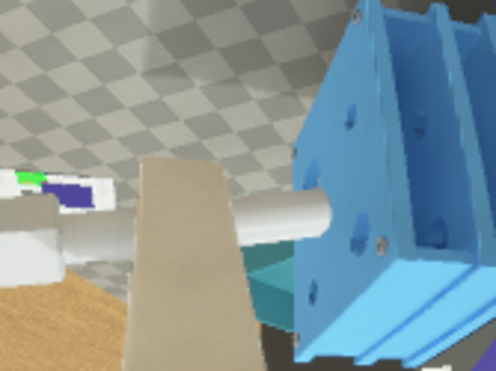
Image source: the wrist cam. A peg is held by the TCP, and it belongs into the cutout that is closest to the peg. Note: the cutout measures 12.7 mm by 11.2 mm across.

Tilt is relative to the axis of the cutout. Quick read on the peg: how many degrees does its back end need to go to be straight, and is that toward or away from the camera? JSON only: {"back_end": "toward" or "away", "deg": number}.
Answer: {"back_end": "away", "deg": 5}

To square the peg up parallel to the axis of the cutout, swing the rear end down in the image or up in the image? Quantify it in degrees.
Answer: Up, 12°

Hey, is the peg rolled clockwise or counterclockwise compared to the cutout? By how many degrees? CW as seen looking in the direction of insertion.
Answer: Hard to tell from this view: somewhere between 16° counterclockwise and 44° counterclockwise. A closer look or another angle would help.

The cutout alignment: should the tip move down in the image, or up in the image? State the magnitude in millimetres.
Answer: Down, 5 mm

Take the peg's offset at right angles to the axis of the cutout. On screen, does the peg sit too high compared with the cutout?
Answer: Yes
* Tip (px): (323, 209)
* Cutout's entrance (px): (360, 233)
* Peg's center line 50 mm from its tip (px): (102, 232)
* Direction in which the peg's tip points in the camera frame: [0.99, -0.09, 0.15]
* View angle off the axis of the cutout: 71°
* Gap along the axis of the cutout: 11 mm
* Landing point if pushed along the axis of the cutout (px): (366, 213)
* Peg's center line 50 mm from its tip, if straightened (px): (102, 184)
